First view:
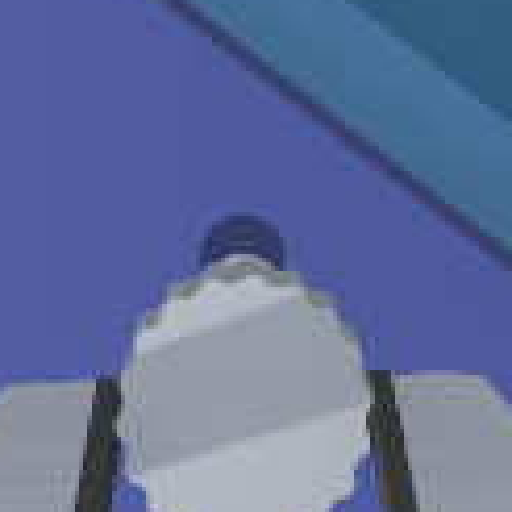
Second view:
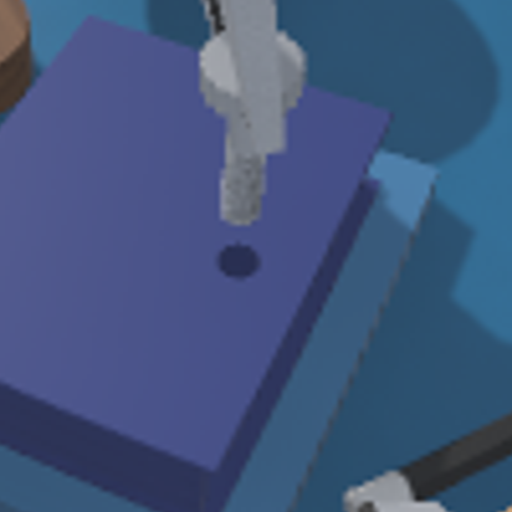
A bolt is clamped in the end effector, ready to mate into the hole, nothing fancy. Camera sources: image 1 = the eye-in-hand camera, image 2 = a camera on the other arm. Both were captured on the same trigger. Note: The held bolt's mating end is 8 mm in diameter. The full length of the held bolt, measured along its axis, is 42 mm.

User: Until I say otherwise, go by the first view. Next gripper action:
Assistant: It's lined up and straight, so slide it straight in.
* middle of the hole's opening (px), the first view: [242, 260]
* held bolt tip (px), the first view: [243, 295]
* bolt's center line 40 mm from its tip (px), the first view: [244, 404]
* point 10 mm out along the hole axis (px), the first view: [242, 278]
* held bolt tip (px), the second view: [241, 211]
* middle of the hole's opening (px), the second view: [238, 261]
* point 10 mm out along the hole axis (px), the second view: [240, 231]
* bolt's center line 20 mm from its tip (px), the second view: [246, 144]
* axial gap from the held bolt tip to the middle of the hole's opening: 17 mm
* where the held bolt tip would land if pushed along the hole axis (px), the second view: [237, 261]
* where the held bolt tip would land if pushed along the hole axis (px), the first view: [242, 262]
